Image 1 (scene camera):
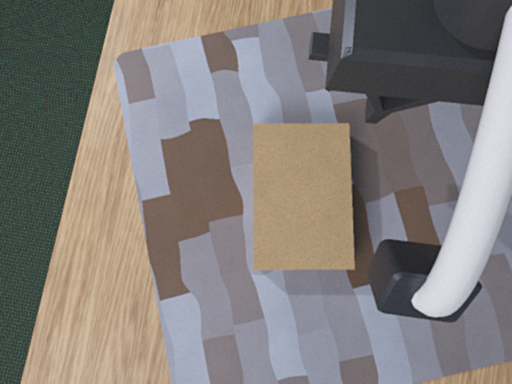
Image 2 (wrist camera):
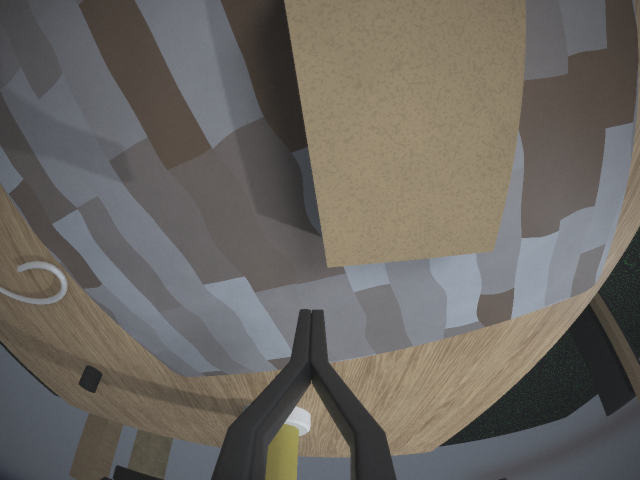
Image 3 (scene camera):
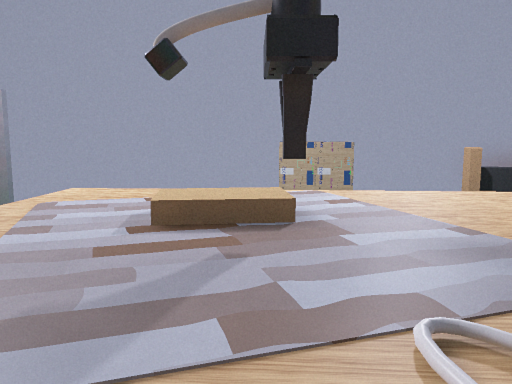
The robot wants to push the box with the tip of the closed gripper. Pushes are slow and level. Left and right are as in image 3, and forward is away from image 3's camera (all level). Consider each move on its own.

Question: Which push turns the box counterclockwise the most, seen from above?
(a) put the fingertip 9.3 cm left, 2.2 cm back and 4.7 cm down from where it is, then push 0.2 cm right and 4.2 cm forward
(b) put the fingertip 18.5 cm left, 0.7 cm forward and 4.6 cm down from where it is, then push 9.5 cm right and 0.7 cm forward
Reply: (b)

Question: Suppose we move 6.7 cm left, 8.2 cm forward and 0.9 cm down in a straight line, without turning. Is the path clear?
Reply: Yes.

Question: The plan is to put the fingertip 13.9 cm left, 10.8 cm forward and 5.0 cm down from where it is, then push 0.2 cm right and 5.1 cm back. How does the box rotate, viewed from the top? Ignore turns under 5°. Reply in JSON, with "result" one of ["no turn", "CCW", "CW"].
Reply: {"result": "CCW"}
